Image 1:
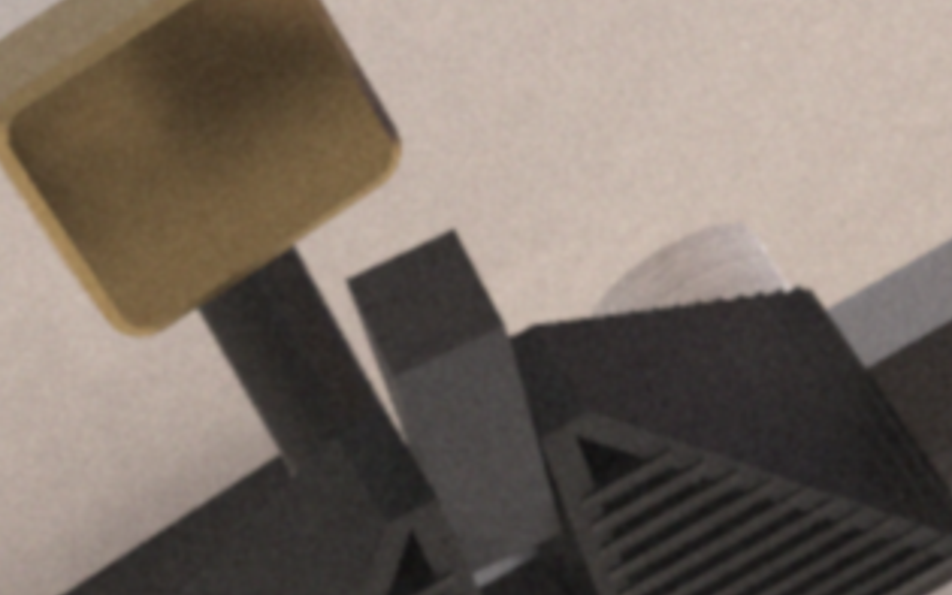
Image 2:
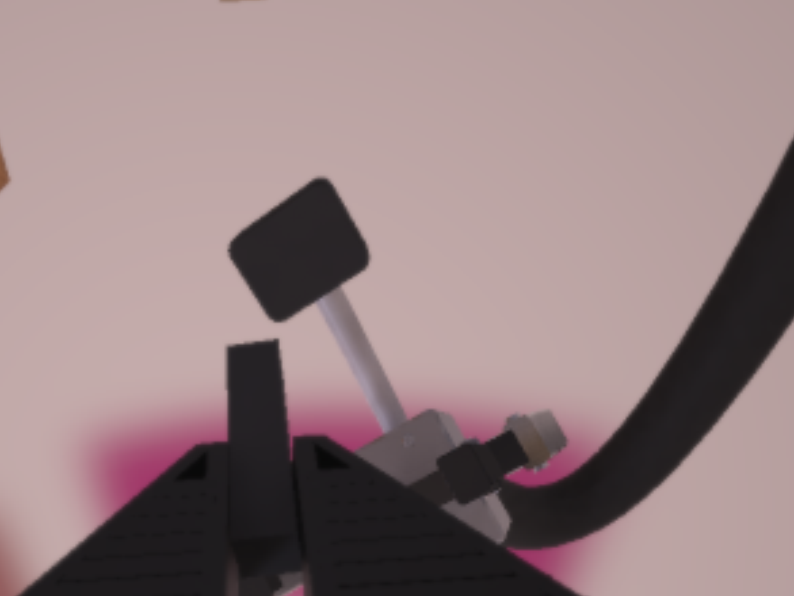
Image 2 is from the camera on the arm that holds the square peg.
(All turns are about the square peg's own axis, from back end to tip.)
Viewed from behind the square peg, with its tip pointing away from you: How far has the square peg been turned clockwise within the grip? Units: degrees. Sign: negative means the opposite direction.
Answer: -4
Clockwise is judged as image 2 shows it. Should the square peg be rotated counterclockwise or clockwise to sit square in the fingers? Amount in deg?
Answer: 4 degrees clockwise
